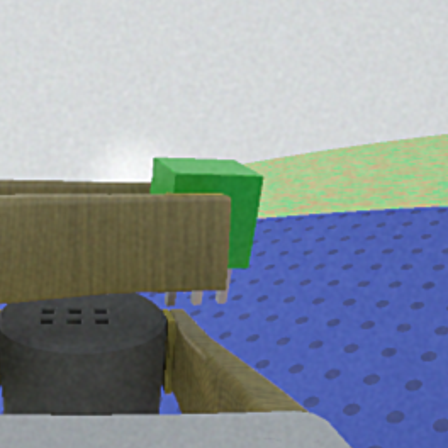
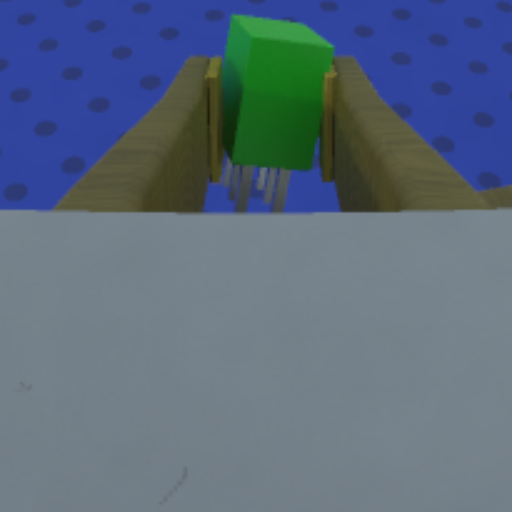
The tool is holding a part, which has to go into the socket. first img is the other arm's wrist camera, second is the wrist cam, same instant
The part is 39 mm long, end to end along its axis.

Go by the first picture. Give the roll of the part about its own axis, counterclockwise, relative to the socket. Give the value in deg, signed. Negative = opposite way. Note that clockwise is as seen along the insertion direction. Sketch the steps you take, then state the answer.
Across its leading end, its midline runs from (160, 298) to (218, 295)
Matched to the socket, that would run from (159, 295) to (220, 297)
So it's rolled about 12° counterclockwise
=> +12
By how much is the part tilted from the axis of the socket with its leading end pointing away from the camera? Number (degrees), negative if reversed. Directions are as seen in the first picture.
+7
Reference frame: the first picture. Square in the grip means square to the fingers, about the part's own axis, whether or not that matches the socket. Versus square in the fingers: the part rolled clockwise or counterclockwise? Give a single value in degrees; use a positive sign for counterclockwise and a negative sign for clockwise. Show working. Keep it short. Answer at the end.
Across its leading end, its midline runs from (160, 298) to (218, 295)
Square in the fingers, that would run from (159, 295) to (220, 298)
So it's rolled about 12° counterclockwise
=> +12
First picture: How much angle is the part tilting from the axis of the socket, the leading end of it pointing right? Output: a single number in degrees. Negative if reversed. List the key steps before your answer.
Leading end at (190, 296)
30 mm back along its center line: (203, 197)
If it were straight, that would be at (197, 194)
The difference has a component of 5.6 px right
At about 3.63 px/mm, that's 5.6 / 3.63 = 1.5 mm
Its rear end leans asin(1.5 / 30) = 3° that way, so its leading end points left
=> -3
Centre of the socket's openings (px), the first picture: (74, 315)
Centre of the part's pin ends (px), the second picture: (250, 200)
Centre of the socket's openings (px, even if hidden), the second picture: (234, 303)
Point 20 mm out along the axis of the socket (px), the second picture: (238, 207)
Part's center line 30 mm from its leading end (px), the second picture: (273, 70)
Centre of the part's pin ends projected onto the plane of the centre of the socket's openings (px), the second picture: (249, 228)
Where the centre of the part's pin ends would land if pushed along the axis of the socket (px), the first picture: (188, 318)
